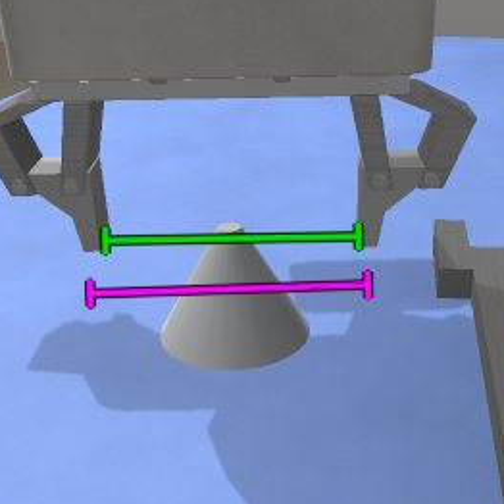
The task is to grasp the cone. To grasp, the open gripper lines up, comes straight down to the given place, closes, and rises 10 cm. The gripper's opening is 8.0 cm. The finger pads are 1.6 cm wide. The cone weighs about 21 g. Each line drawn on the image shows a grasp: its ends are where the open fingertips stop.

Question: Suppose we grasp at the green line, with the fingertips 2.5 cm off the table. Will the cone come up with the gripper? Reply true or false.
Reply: false
